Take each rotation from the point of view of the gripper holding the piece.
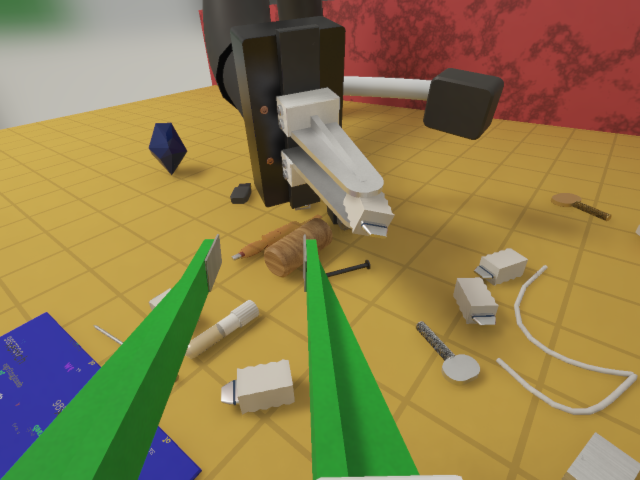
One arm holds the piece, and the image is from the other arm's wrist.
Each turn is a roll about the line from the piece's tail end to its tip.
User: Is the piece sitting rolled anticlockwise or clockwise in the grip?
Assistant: Anticlockwise
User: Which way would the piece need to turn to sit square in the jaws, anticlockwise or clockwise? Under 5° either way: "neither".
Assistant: Clockwise
